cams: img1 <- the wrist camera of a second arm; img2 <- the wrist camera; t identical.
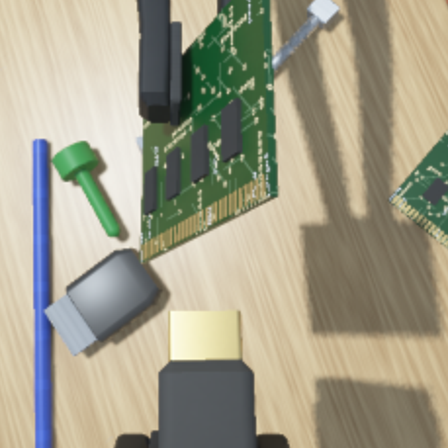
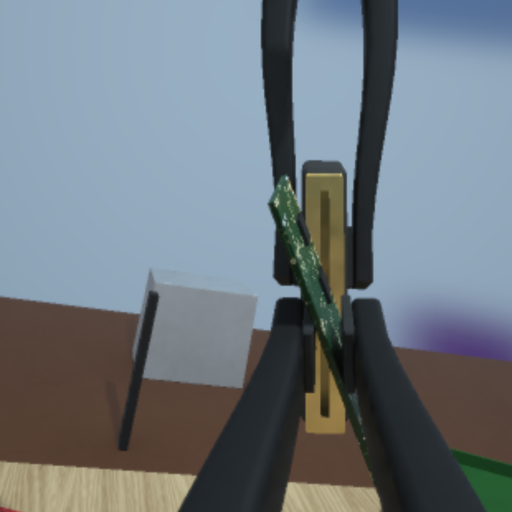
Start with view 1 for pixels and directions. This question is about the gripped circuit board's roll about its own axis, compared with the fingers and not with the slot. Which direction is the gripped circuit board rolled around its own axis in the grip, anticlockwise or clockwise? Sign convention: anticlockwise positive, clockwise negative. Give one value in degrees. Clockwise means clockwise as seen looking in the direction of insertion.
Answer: 20.4
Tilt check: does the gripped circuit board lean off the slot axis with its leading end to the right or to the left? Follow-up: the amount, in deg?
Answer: 1.2° left
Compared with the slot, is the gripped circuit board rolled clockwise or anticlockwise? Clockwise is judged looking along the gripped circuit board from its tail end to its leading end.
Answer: anticlockwise
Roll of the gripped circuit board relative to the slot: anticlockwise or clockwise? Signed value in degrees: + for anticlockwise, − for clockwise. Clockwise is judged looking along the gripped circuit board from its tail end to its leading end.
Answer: 21.4
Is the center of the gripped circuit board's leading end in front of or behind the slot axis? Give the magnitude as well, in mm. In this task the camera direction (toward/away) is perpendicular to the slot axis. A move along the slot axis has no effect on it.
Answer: 8.7 mm in front
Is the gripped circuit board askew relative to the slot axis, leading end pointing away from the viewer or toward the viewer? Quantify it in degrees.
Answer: 1.4° toward
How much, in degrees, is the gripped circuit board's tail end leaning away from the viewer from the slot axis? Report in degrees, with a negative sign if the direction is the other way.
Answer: 1.4
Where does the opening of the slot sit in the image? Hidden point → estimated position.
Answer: [197, 328]
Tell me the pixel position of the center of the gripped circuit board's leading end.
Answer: [196, 236]
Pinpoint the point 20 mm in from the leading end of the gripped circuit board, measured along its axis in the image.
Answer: [195, 138]
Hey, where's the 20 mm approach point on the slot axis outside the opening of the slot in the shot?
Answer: [195, 228]
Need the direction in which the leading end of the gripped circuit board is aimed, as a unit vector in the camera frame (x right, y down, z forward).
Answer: [-0.01, 0.94, -0.34]
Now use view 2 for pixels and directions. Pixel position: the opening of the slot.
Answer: [325, 302]
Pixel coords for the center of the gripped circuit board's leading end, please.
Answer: [326, 287]
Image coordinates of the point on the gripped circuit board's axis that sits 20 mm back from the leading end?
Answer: [327, 313]
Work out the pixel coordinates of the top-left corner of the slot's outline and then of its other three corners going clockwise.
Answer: [320, 191], [329, 191], [329, 416], [320, 416]
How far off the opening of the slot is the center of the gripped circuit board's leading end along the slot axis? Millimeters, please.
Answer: 16.5 mm
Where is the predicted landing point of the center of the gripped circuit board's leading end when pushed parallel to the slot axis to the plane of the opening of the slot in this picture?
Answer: [325, 270]
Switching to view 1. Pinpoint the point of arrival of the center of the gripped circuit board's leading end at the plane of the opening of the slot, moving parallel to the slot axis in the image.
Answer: [198, 325]
